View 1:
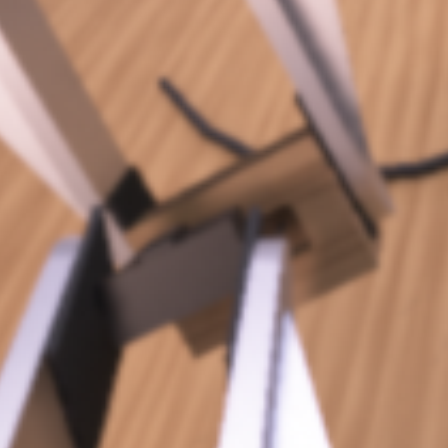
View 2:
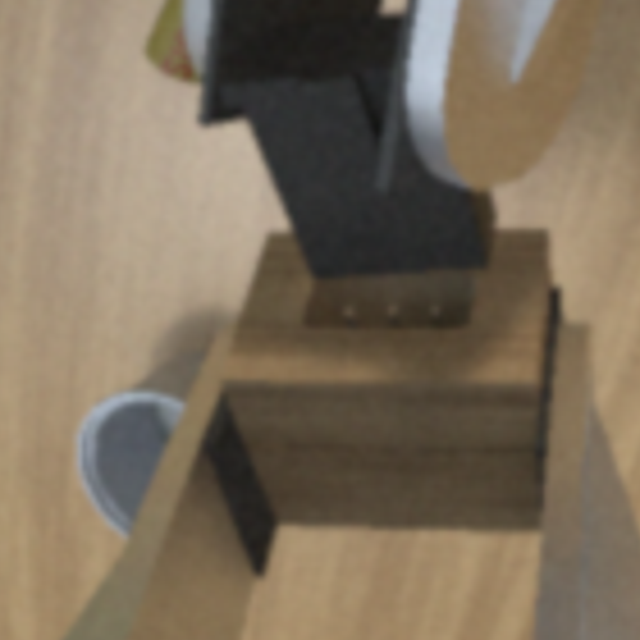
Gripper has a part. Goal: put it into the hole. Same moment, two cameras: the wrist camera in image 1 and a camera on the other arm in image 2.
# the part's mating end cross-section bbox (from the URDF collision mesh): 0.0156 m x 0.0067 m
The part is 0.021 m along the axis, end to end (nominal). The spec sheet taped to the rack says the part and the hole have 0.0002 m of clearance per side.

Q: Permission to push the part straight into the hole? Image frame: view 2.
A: Not yet. Swing the part's tail end 6 deg to the right, pivoting on its leading end. Move the part 2.3 mm to the left and 5.3 mm away from the viewer. Then guide it straight in.

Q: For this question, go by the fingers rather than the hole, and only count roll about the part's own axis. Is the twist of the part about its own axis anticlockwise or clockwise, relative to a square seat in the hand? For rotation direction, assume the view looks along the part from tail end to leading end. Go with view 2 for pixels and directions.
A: Anticlockwise
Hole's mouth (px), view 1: (249, 251)
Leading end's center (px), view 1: (195, 253)
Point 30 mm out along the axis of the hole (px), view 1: (213, 316)
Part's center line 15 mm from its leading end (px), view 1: (180, 275)
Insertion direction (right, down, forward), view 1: [0.01, -0.23, 0.97]
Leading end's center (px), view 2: (404, 248)
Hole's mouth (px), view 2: (389, 300)
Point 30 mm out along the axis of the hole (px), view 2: (334, 25)
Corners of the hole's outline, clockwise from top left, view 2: (314, 274), (477, 273), (470, 328), (300, 328)
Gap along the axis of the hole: 10.7 mm
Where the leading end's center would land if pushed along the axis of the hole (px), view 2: (421, 335)
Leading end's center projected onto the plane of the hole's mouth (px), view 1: (210, 234)

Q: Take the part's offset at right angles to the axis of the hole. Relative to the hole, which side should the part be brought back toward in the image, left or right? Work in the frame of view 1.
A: Right
